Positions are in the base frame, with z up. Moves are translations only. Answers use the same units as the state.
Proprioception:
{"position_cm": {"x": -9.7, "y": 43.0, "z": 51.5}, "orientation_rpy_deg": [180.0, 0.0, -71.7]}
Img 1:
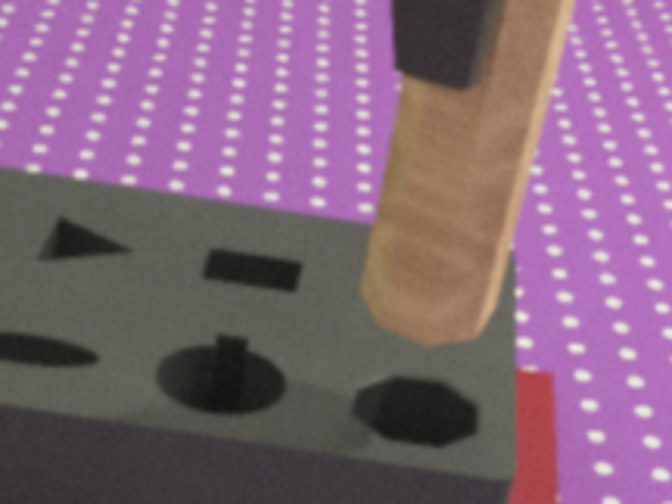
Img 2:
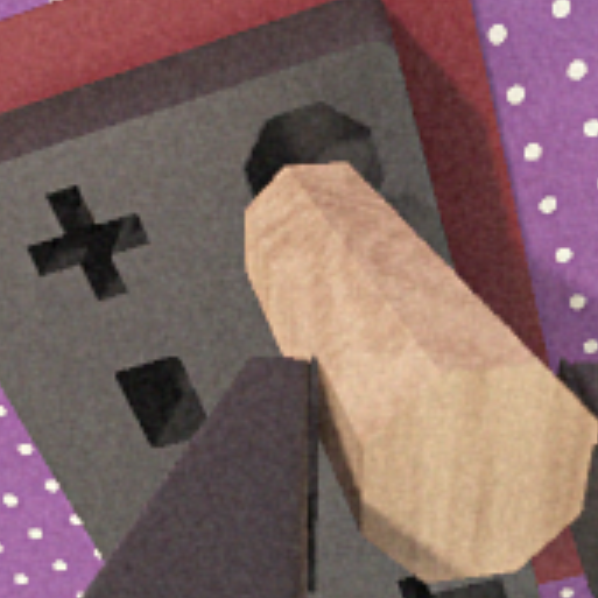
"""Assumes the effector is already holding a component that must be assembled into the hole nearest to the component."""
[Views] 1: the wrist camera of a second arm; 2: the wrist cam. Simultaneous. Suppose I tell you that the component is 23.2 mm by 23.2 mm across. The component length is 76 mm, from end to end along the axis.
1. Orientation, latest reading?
[180.0, 0.0, -71.7]
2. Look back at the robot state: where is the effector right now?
{"x": -9.7, "y": 43.0, "z": 51.5}
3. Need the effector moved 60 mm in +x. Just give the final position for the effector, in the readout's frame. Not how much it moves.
{"x": -3.7, "y": 43.0, "z": 51.5}
